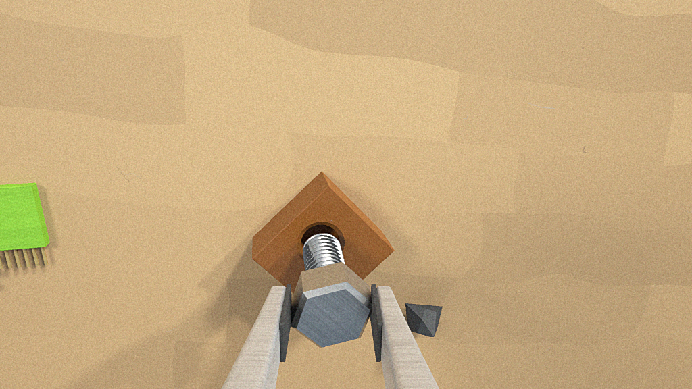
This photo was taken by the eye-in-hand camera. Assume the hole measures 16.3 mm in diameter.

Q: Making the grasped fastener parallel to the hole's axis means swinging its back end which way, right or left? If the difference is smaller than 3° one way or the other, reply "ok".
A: right
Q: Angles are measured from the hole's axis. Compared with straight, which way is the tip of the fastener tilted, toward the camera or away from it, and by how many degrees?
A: Toward the camera, 8°
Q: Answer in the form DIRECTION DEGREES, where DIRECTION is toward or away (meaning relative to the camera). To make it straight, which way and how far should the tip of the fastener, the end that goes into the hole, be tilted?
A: away 8
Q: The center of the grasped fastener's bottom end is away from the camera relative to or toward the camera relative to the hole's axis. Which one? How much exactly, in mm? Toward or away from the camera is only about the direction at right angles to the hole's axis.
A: away, 0.1 mm
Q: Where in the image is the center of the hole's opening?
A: (320, 244)
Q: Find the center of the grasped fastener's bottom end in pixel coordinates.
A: (321, 248)
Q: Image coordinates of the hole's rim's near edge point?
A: (315, 227)
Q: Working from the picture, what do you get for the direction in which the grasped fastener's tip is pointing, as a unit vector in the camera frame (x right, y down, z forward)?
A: [-0.14, -0.44, 0.89]
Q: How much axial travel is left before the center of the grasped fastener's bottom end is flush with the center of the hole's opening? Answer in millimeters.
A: 4.3 mm
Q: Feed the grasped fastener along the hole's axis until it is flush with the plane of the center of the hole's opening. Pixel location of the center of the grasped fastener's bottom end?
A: (320, 244)
